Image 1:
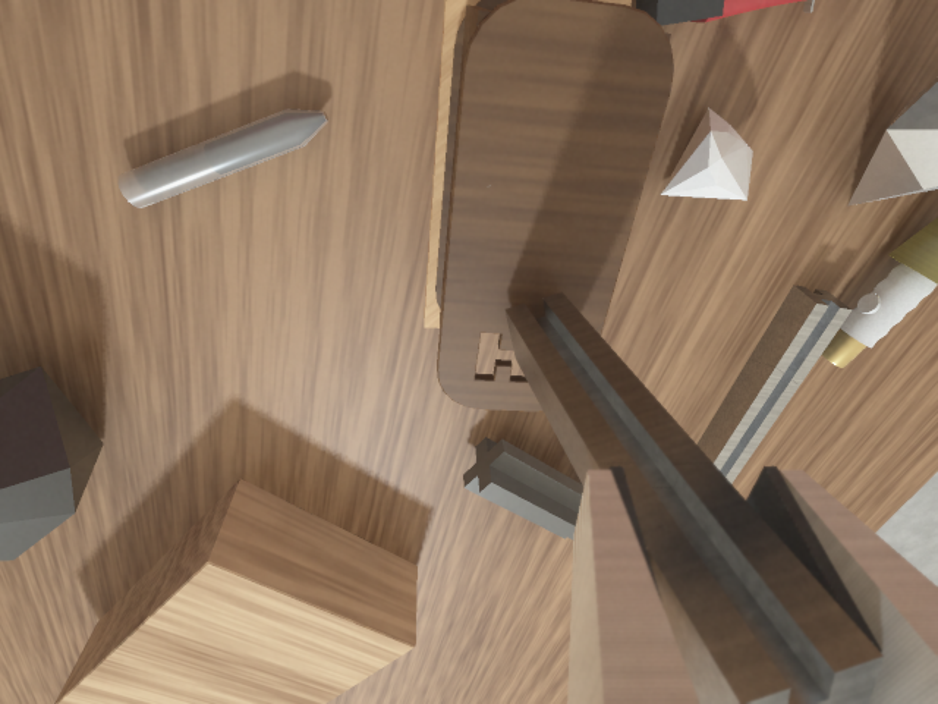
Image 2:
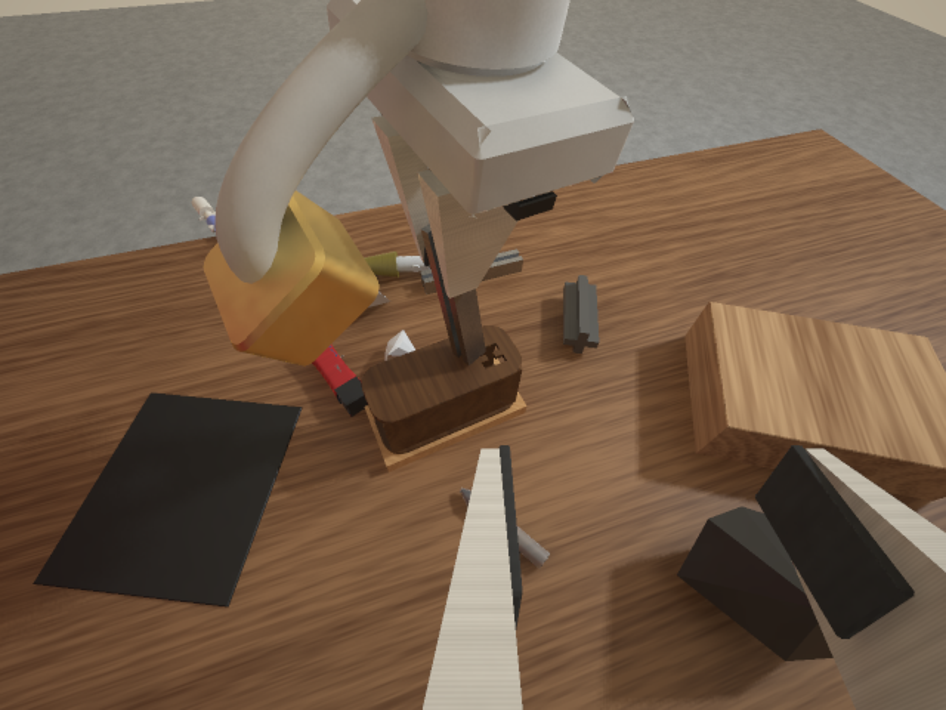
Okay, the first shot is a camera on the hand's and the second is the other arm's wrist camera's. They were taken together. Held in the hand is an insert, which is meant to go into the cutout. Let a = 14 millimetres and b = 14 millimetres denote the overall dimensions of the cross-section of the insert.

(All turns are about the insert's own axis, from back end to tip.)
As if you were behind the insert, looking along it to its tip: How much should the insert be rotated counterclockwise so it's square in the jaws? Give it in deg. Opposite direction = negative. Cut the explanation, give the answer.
-13
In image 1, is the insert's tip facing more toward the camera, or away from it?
Away
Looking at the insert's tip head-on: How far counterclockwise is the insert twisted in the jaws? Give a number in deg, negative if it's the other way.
-13
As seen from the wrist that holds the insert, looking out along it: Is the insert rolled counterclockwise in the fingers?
Yes
